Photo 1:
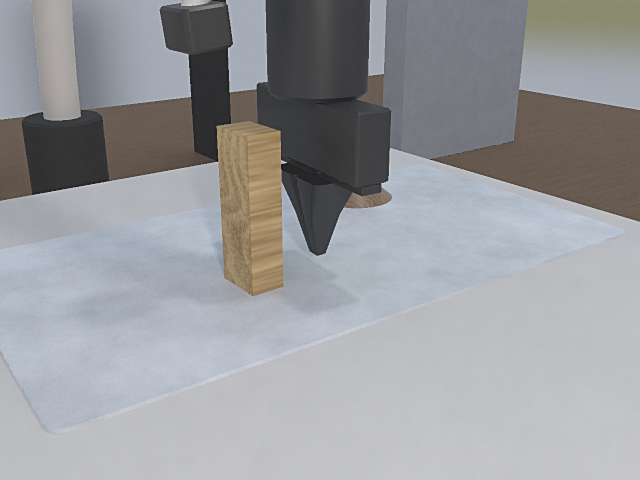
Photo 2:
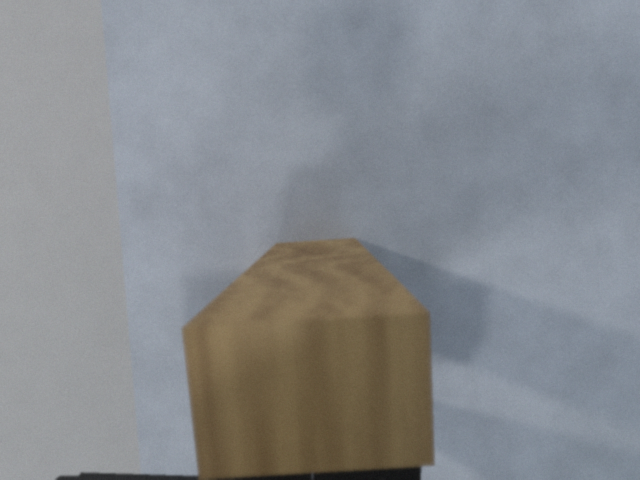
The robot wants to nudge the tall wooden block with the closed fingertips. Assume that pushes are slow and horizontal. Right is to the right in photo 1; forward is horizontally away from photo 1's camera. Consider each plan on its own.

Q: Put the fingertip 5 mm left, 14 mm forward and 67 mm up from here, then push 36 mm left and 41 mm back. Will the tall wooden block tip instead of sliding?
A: Yes

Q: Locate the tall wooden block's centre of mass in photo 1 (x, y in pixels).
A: (250, 208)

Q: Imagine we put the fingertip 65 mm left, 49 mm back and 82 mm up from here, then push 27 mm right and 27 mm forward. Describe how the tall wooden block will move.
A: It starts to tip over.

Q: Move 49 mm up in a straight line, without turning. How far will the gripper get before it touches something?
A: All the way

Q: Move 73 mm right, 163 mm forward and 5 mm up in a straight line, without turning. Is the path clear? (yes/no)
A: yes

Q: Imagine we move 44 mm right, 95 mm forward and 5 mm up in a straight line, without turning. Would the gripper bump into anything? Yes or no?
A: No
